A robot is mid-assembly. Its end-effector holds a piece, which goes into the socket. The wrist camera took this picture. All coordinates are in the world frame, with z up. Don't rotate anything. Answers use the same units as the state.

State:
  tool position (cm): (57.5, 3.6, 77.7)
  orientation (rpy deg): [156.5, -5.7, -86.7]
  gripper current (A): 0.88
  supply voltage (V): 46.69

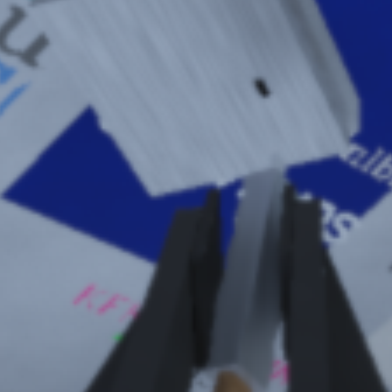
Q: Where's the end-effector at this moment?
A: (57.5, 3.6, 77.7)
